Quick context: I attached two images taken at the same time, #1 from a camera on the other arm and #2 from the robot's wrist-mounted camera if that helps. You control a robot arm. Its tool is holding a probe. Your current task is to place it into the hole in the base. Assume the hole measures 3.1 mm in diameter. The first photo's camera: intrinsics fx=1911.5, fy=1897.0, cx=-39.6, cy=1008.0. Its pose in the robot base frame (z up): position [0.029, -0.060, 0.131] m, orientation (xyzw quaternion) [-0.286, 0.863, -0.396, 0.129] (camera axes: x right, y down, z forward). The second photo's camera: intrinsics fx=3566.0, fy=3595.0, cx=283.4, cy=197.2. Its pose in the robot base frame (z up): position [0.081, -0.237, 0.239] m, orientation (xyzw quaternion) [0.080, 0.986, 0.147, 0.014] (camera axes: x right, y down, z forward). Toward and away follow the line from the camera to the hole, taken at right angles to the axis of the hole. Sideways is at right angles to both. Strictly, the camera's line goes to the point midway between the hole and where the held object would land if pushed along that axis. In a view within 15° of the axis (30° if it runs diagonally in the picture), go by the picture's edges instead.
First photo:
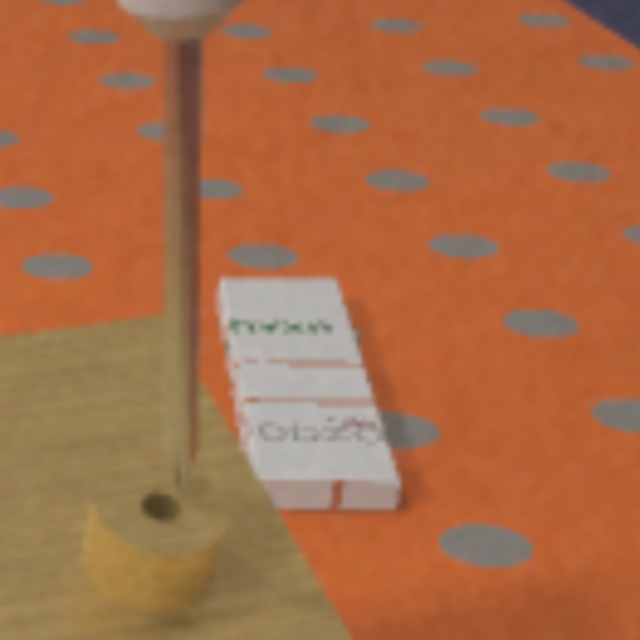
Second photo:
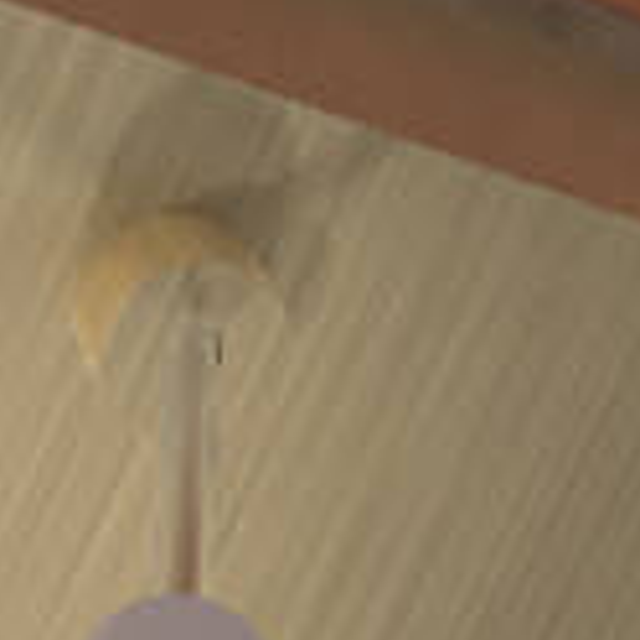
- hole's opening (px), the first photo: (161, 506)
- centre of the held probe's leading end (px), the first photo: (181, 492)
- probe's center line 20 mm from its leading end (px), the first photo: (182, 234)
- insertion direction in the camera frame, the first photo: [-0.11, 0.53, 0.84]
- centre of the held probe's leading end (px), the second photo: (194, 315)
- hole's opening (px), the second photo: (194, 352)
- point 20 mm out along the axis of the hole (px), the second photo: (301, 540)
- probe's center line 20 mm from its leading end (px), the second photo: (184, 503)
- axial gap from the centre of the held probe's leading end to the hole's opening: 0.2 mm
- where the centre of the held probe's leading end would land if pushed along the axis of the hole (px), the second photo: (193, 313)
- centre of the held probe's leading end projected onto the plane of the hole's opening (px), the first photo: (180, 494)
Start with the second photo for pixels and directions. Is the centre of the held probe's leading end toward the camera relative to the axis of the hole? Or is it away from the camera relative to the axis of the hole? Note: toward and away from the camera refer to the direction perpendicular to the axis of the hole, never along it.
toward
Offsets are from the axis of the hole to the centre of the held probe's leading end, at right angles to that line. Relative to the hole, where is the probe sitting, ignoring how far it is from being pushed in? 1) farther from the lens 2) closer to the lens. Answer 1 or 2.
2
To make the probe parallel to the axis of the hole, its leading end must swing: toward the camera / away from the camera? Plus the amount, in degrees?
7.7 degrees toward
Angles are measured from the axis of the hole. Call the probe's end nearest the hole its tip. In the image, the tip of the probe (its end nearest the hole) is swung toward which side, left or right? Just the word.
right
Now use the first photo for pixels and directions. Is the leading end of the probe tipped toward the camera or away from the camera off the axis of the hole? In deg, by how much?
9.2 degrees toward
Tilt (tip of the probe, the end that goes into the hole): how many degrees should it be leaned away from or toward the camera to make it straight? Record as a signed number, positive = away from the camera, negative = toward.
9.2°
